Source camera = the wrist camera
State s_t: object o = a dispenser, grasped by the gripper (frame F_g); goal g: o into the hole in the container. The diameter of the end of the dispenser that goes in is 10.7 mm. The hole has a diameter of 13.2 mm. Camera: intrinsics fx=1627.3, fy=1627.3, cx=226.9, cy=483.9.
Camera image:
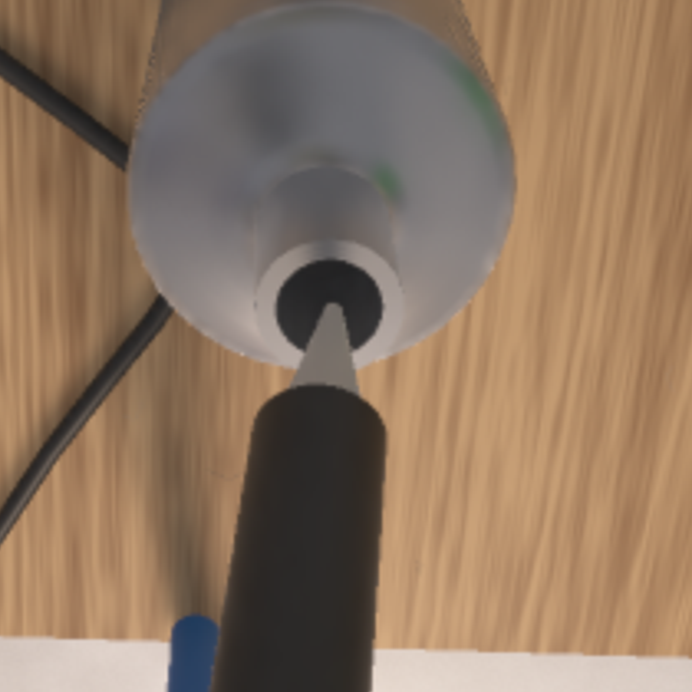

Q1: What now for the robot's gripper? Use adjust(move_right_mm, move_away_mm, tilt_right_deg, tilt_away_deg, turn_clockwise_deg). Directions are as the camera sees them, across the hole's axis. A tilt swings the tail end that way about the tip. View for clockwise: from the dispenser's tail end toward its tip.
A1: adjust(-0.5, -0.1, 6, -9, 0)

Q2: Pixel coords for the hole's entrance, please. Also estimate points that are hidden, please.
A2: (329, 309)

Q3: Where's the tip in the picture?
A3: (333, 310)

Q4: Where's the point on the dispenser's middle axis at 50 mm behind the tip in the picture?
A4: (300, 601)

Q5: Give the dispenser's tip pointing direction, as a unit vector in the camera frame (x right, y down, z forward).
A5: [0.11, -0.66, 0.75]

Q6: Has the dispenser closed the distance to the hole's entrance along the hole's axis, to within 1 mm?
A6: yes

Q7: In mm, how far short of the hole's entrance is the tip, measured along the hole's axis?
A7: 0.4 mm

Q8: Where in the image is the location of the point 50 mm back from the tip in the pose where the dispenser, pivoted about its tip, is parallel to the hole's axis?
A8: (351, 535)

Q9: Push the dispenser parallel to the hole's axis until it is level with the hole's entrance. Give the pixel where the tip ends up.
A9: (333, 309)
